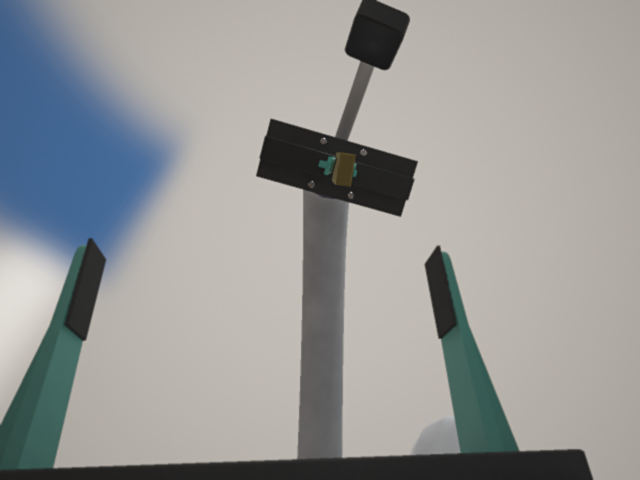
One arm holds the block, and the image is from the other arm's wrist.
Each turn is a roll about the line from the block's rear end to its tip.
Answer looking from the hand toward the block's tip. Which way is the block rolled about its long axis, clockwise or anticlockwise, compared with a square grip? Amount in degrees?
7° clockwise

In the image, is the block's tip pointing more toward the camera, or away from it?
Toward

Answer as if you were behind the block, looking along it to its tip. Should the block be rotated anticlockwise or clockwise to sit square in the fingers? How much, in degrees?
7° anticlockwise

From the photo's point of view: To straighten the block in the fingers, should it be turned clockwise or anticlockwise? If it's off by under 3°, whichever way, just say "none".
Clockwise
